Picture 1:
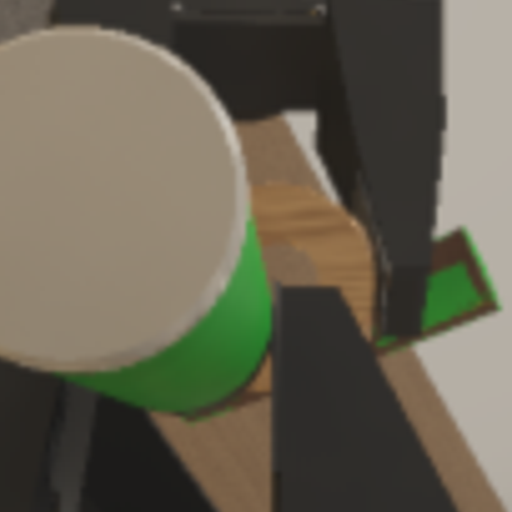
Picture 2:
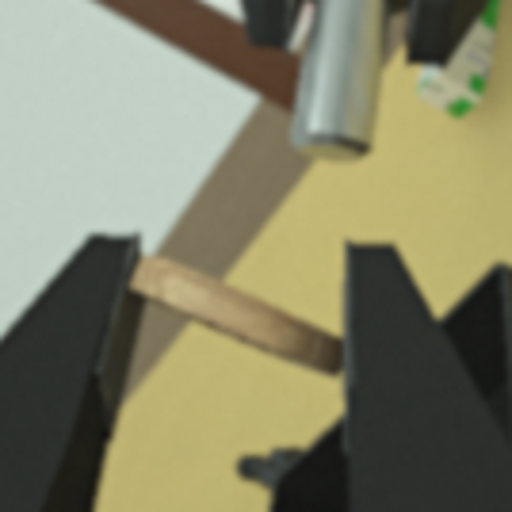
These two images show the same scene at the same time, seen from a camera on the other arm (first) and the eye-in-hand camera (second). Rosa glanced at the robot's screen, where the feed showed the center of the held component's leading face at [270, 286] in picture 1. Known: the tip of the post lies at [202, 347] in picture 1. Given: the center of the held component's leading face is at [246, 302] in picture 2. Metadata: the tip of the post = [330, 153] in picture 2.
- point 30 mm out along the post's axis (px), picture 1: [217, 364]
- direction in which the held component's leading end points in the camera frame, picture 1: [-0.25, -0.39, -0.89]
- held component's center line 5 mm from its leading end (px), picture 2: [233, 330]
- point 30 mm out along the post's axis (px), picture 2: [304, 317]
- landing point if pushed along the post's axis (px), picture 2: [277, 125]
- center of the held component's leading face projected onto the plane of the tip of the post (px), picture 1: [264, 257]

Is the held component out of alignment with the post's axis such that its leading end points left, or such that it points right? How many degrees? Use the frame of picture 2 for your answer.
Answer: right, 14.2°

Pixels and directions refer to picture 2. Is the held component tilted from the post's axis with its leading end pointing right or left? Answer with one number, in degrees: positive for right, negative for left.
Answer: 14.2

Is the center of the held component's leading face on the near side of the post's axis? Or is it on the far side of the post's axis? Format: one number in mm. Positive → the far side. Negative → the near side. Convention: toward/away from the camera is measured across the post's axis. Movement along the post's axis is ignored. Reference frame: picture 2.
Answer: -12.9

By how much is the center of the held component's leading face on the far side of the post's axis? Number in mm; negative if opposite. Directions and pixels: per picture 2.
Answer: -12.9

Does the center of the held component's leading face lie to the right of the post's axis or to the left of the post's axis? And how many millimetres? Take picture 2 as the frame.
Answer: left, 9.9 mm
